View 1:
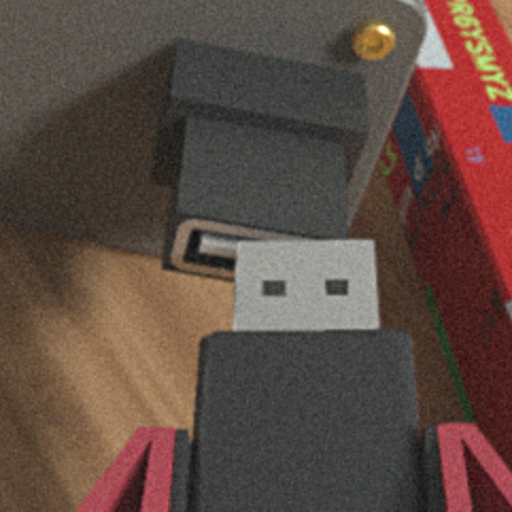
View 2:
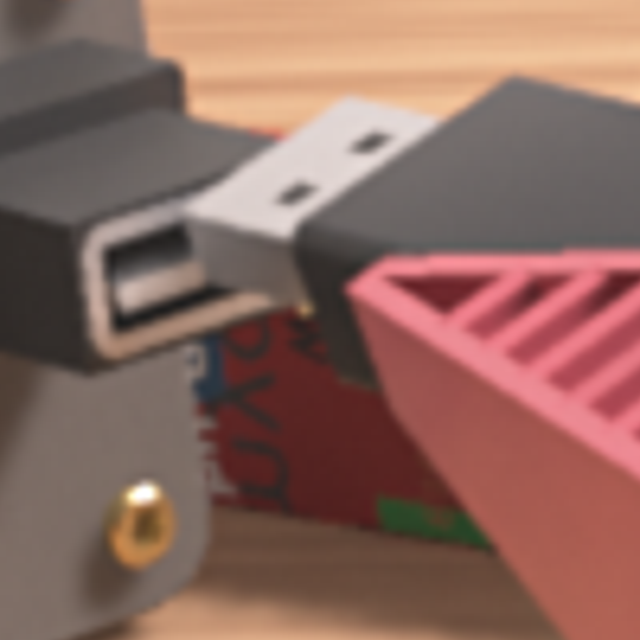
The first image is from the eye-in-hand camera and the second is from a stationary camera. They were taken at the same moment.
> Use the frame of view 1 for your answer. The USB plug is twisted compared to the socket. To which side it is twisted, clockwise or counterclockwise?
Counterclockwise
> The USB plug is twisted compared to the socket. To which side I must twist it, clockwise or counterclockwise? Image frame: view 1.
Clockwise
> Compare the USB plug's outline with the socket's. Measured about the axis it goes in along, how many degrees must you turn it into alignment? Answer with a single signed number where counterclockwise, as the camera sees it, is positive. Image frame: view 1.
-15 degrees
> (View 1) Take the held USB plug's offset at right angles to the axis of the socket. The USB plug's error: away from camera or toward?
Toward the camera.
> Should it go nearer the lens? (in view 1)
No
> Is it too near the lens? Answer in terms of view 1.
Yes
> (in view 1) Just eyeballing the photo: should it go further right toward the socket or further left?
It should go further left.
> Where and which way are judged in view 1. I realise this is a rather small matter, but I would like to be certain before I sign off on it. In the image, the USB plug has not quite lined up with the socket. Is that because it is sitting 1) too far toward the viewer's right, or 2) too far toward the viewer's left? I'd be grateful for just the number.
1
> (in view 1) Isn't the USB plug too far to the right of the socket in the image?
Yes
